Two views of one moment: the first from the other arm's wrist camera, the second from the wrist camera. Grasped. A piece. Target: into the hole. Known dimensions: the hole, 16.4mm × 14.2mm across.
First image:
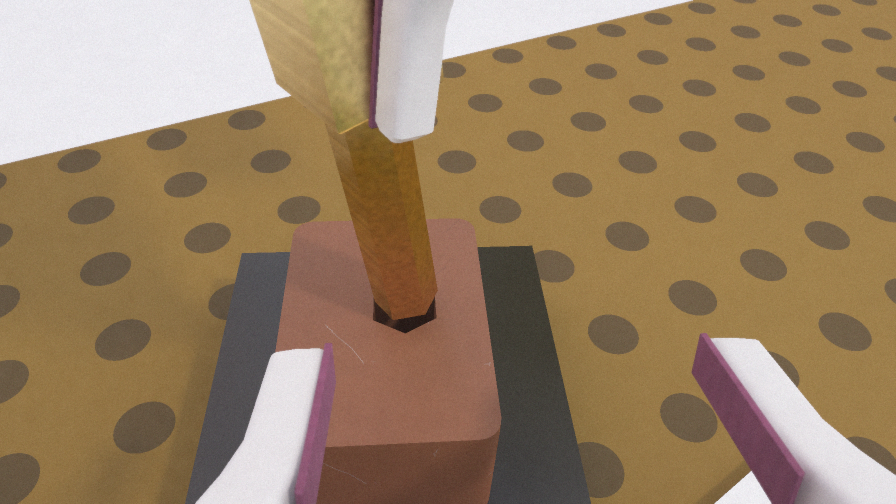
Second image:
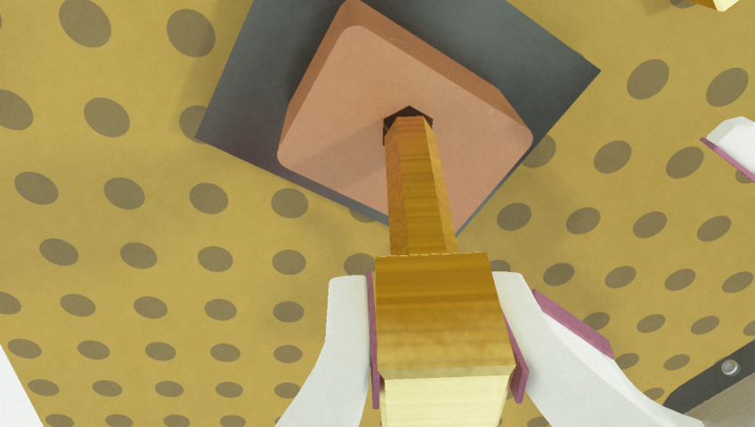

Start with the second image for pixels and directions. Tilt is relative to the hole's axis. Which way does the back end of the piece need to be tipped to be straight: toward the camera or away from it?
The back end needs to be tipped toward the camera.
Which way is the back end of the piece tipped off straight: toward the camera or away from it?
The back end is tipped away from the camera.
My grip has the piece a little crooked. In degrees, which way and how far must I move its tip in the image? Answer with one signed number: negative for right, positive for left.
4.5°
